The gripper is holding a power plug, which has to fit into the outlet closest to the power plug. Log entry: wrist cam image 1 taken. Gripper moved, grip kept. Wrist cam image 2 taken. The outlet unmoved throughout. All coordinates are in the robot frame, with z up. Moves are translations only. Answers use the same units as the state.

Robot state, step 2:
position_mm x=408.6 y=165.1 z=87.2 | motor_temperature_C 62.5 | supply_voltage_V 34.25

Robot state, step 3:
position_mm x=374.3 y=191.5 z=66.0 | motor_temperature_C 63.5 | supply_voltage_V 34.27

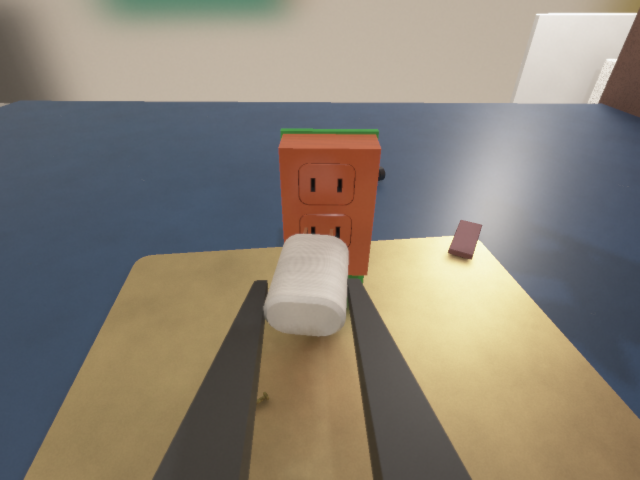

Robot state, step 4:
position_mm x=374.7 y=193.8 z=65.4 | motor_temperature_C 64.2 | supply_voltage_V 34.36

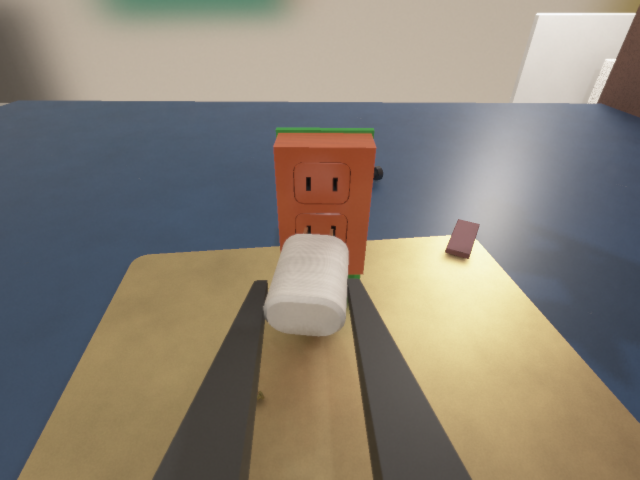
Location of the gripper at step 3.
x=374.3 y=191.5 z=66.0
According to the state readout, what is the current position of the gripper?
x=374.7 y=193.8 z=65.4
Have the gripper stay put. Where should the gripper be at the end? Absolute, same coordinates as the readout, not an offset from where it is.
x=374.7 y=193.8 z=65.4
